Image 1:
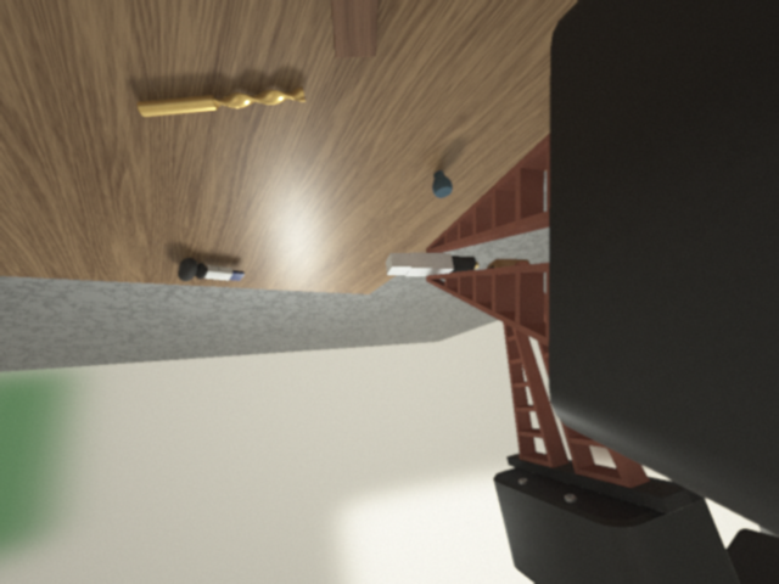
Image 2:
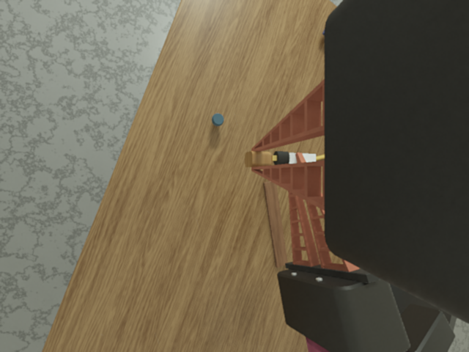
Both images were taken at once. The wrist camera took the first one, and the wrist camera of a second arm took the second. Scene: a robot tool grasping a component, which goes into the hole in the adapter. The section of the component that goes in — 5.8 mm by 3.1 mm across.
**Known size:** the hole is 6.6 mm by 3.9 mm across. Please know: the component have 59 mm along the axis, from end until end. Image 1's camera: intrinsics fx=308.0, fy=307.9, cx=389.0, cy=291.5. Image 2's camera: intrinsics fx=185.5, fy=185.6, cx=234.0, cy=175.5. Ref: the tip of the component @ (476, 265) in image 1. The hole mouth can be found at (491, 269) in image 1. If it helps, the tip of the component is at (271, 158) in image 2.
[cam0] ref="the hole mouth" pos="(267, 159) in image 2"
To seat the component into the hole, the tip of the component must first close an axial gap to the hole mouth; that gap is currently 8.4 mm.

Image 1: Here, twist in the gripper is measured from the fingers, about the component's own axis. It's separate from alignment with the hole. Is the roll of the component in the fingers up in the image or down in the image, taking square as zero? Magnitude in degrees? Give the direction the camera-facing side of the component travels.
Hard to tell from this view: somewhere between 29° up and 19° down. A closer look or another angle would help.

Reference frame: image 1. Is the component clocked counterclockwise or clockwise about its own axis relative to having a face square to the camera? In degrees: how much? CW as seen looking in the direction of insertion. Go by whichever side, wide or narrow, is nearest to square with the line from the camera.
Can't tell exactly from this view: probably between 5° counterclockwise and 59° counterclockwise. A closer look or another angle would help.

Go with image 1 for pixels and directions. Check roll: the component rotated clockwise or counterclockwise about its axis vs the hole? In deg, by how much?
Hard to tell from this view: probably between 30° clockwise and 18° counterclockwise. A closer look or another angle would help.

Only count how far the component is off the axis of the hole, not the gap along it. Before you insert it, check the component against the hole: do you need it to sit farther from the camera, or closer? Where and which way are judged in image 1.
Closer

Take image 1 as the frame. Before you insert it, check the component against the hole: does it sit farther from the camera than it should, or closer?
Farther

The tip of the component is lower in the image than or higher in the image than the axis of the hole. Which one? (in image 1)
higher

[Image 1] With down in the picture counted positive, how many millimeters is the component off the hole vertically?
-2 mm

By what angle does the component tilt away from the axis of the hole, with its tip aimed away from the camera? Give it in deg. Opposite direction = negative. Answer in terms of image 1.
0
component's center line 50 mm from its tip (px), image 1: (402, 264)
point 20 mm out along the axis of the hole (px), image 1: (463, 269)
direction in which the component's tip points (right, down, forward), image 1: [0.96, -0.01, 0.27]
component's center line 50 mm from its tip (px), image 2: (307, 159)
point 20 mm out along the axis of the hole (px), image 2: (282, 160)
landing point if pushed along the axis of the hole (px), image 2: (265, 157)
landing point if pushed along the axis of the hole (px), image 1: (487, 265)
